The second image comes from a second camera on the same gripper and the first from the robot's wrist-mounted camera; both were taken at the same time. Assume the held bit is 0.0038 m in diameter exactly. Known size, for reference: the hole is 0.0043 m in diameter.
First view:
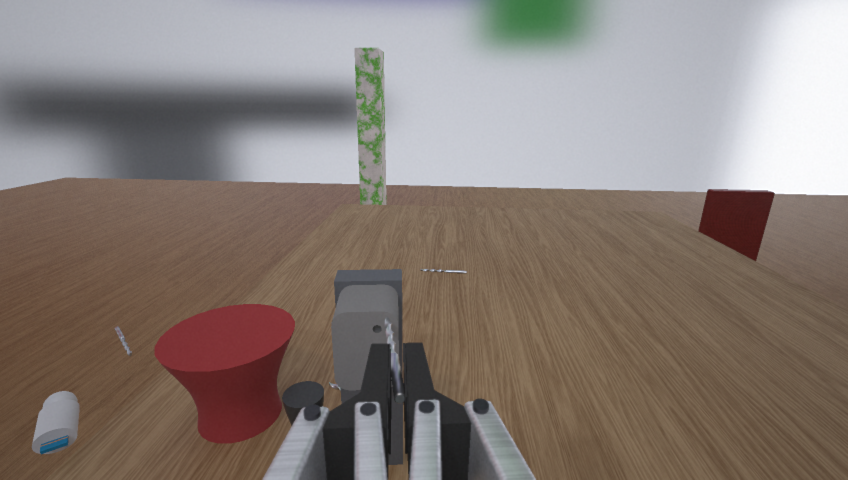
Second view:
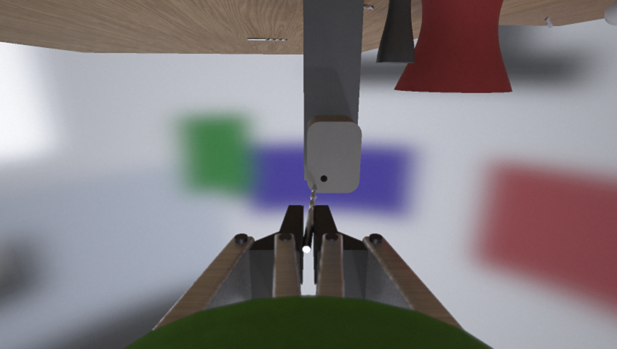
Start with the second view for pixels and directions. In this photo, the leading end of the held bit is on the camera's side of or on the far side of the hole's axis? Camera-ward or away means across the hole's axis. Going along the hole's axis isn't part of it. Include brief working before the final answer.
The second view: leading end at (315, 186), hole at (323, 178)
The first view: leading end at (387, 320), hole at (377, 329)
Let g be the gap along the axis, d the offset away from the second view's camera, and s the offset to the right in the second view
s ≈ -5.6 mm
In the second view it looks 4.0 mm out along the axis: 0.32 g + 0.94 d + 0.05 s = 4.0
In the first view it looks -4.1 mm out along the axis: 0.5 g - 0.85 d + 0.17 s = -4.1
Solving: g = 0.9 mm, d = 4.2 mm
Answer: Far side
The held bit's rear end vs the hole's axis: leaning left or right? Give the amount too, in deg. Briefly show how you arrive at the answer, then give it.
Leading end at (315, 186)
50 mm back along its center line: (308, 234)
If it were straight, that would be at (317, 226)
The difference has a component of 9.9 px left
At about 2.25 px/mm, that's 9.9 / 2.25 = 4.4 mm
Its rear end leans asin(4.4 / 50) = 5° that way, so its leading end points right
Answer: 5 degrees left
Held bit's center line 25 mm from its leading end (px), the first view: (391, 346)
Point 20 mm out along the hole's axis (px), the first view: (375, 353)
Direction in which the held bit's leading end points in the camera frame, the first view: [-0.15, -0.23, 0.96]
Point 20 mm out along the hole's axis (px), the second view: (325, 190)
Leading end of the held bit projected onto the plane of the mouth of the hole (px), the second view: (315, 186)
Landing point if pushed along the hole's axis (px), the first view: (387, 319)
